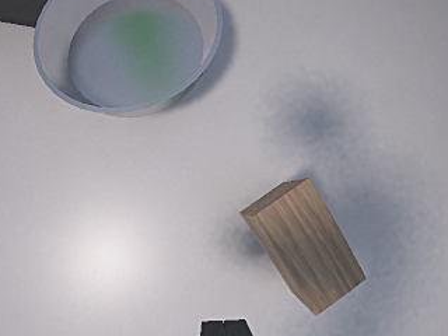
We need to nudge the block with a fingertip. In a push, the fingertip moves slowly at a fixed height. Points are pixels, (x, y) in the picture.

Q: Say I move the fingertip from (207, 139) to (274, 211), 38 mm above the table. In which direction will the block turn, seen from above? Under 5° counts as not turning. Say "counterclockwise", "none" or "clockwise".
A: none
